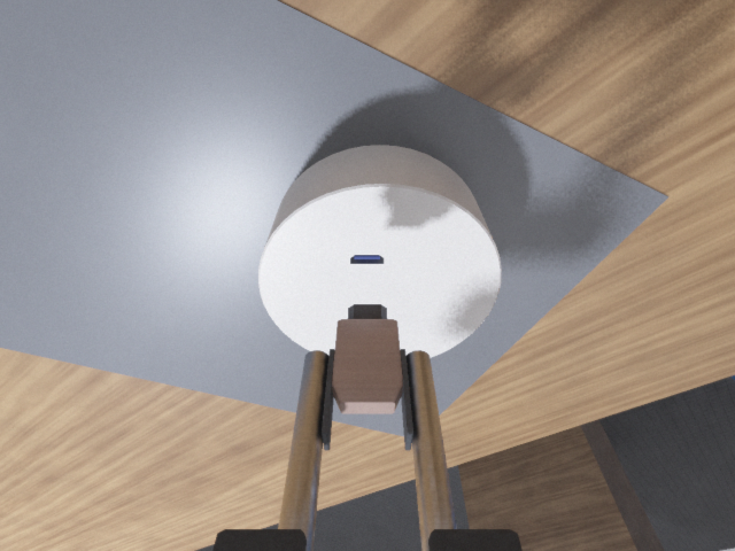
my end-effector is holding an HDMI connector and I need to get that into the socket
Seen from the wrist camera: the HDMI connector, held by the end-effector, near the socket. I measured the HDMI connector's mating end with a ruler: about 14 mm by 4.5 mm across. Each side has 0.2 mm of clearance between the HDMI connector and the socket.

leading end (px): [367, 308]
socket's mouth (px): [367, 259]
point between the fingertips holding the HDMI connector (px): [367, 357]
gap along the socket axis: 29.5 mm
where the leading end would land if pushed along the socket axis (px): [367, 259]
